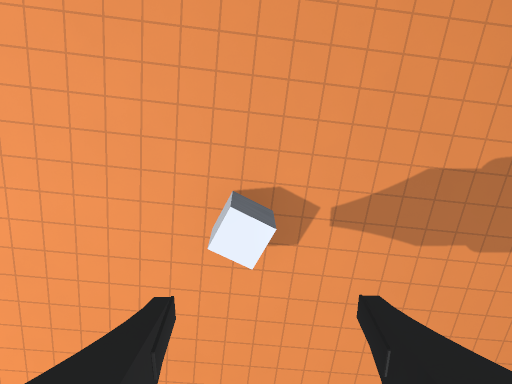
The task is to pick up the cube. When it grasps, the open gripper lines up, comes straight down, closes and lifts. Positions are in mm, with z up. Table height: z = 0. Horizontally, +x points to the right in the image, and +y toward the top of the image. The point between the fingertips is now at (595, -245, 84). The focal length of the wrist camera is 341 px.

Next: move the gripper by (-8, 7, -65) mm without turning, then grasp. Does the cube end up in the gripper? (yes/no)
yes
